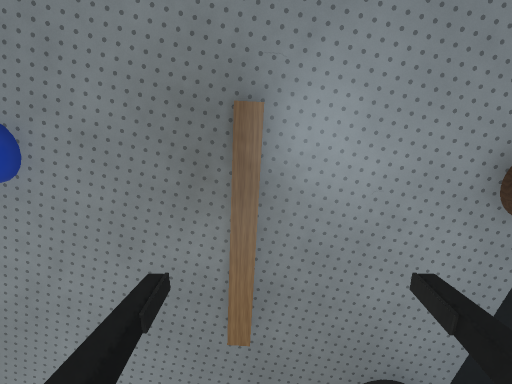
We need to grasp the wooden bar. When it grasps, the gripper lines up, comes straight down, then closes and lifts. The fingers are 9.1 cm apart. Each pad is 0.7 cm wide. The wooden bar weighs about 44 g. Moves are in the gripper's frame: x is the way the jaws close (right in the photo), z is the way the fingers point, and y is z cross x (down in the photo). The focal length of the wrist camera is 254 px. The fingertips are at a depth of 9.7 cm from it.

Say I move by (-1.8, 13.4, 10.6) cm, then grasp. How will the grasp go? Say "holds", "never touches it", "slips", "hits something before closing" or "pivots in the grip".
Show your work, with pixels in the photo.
Open fingertips: (205, 335) and (303, 336)
Their height above the table: 0.8 cm
Way in: clear.
The fingers overlap it by 1.0 cm from their tips.
Width at the pads: 2.0 cm
Once gripped, the pads press on it head-on.
Weight: about 44 g
Center of mass: (243, 235), 10.2 cm horizontally from the middle of where it's gripped
The pads can hold that.
Answer: holds
